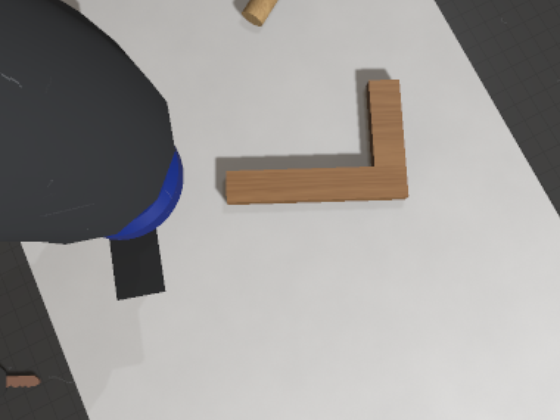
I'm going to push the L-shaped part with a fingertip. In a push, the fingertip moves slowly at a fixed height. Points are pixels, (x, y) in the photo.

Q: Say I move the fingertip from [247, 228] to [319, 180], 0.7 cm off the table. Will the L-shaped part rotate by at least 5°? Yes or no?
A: Yes
